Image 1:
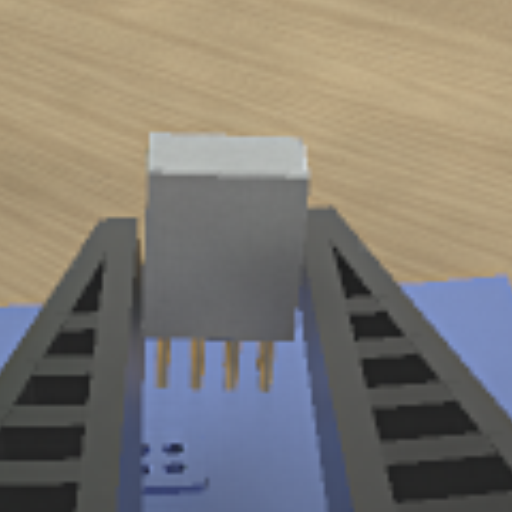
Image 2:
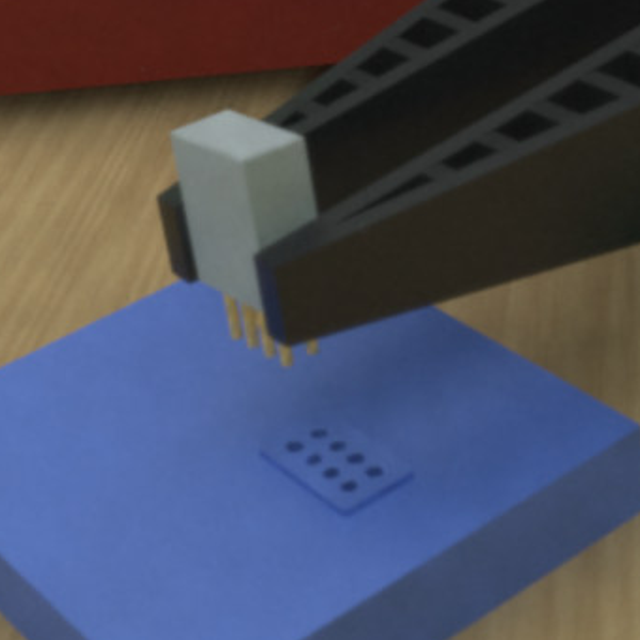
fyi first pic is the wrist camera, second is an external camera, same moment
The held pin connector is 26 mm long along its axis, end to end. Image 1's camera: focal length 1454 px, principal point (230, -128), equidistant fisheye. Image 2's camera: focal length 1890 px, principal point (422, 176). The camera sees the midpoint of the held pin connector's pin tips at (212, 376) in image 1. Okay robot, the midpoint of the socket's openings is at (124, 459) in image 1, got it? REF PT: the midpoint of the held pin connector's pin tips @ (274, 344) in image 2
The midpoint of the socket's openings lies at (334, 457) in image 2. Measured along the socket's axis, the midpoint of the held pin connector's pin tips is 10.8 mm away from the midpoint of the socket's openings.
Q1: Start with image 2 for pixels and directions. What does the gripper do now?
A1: Tilt the held pin connector's rear end 7 degrees towards the camera, pivoting on its leading end. Shift the held pin connector 4 mm right and 9 mm towards the camera. Then slide it straight in.

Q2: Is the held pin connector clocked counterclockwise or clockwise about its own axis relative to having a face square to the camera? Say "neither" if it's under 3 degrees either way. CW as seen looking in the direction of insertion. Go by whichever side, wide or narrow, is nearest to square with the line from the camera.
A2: counterclockwise
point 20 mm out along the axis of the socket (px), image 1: (108, 303)
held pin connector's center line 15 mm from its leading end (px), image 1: (221, 255)
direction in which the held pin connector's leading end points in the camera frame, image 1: [-0.06, 0.96, 0.29]
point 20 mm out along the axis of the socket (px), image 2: (310, 312)
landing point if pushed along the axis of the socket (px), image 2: (288, 419)
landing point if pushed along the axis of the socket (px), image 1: (218, 459)
